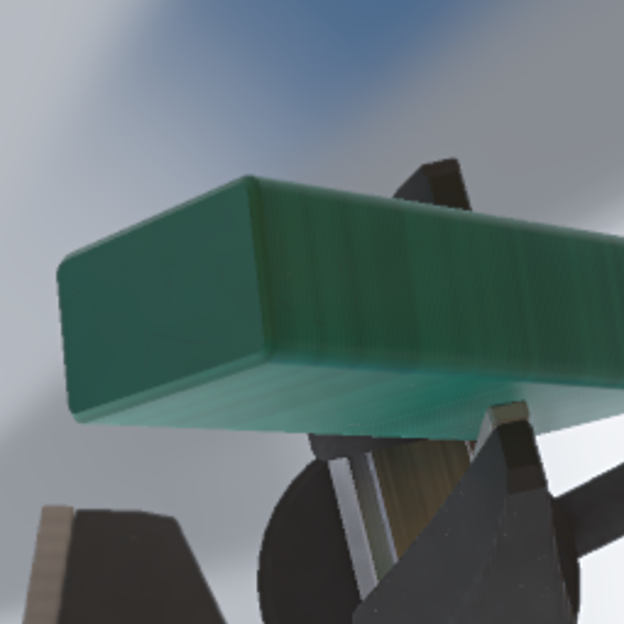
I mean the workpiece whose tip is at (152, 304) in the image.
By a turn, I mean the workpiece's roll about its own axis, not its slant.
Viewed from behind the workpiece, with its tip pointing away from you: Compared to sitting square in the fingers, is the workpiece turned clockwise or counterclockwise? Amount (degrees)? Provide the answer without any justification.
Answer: counterclockwise, 8 deg
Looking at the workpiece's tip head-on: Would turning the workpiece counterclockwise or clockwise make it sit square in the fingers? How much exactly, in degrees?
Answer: counterclockwise, 8 deg
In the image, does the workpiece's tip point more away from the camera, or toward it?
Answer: toward
